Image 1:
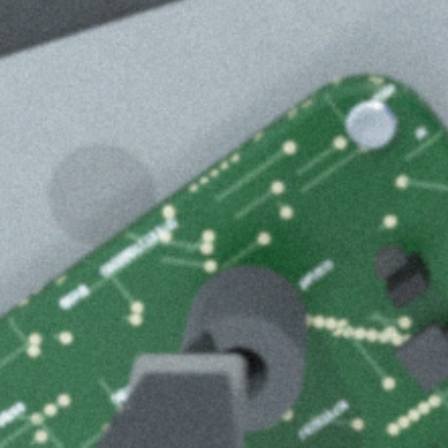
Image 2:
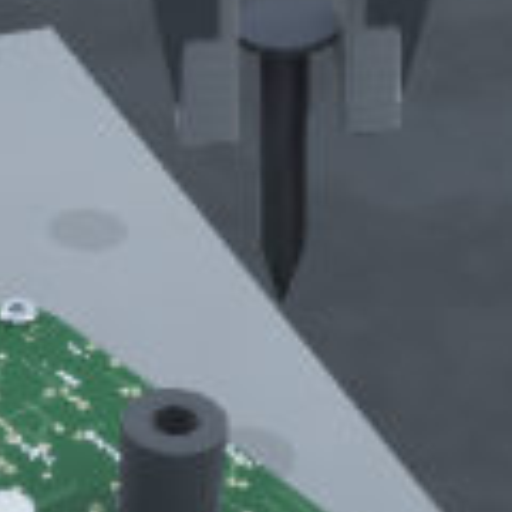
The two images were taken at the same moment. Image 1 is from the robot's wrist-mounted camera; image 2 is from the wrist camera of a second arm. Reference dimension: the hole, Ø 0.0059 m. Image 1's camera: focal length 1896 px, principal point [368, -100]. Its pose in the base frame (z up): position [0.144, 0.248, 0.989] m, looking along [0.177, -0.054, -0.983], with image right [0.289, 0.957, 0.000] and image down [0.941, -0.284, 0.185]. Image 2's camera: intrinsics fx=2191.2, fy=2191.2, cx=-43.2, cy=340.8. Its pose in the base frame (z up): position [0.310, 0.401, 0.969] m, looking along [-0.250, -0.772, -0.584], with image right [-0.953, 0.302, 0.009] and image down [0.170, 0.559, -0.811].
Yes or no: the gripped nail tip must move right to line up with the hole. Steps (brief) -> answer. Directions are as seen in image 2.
Tip at [281, 299], hole at [175, 420]
Gap along the axis ≈ 16.5 mm
Pushed straight in, it lands at [268, 410]
Its miss has a component of 92.1 px right
Scale that way ≈ 8.32 px/mm
Offset = 92.1 / 8.32 = 11.1 mm
=> no
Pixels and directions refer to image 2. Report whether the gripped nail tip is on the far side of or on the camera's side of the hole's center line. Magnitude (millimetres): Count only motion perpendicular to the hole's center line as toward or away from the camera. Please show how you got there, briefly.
Image 2: tip at [281, 299], hole at [175, 420]
Image 1: tip at [206, 333], hole at [240, 373]
Let g be the gap along the axis, d the offset away from image 2's camera, and s the offset to the right in image 2
s ≈ 11.1 mm
In image 2 it looks 15.3 mm out along the axis: 0.79 g + 0.61 d - 0.02 s = 15.3
In image 1 it looks -3.7 mm across the axis (right is positive): -1.0 d + 0.01 s = -3.7
Solving: g = 16.7 mm, d = 3.8 mm
=> 3.8 mm to the far side
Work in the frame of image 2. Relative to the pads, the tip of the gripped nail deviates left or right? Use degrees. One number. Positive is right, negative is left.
0
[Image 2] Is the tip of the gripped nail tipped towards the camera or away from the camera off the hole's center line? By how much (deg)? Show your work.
Tip at [281, 299]
30 mm back along its center line: [284, 73]
If it were straight, that would be at [308, 72]
The difference has a component of 2.0 px towards the camera
At about 4.39 px/mm, that's 2.0 / 4.39 = 0.5 mm
Its back end leans asin(0.5 / 30) = 1° that way, so its tip points away from the camera
=> 1° away
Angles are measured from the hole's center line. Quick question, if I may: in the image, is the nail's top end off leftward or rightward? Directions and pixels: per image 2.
It is off 5° leftward.
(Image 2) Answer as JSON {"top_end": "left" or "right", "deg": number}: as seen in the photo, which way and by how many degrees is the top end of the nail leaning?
{"top_end": "left", "deg": 5}
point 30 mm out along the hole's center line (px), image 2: [193, 210]
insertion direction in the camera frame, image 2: [-0.01, 0.81, 0.58]
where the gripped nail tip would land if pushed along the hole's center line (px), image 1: [219, 267]
